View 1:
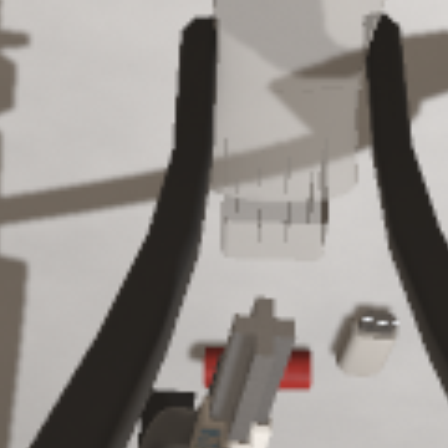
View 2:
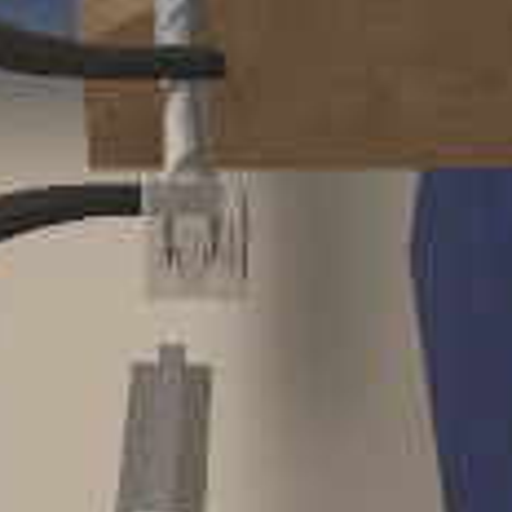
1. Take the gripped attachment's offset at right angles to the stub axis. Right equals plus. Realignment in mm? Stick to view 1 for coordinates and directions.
4 mm
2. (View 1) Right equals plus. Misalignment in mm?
-4 mm
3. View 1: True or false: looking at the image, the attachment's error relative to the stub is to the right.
False
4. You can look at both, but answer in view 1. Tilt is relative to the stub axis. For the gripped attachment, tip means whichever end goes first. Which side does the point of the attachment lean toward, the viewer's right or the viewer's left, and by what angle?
The viewer's right, 5.0°
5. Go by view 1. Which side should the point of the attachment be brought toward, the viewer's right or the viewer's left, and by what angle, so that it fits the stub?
The viewer's left, 5.0°
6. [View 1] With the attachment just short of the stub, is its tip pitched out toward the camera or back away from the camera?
Back away from the camera
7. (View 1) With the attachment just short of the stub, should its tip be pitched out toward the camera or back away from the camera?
Out toward the camera
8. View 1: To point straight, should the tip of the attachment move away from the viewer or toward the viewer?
toward
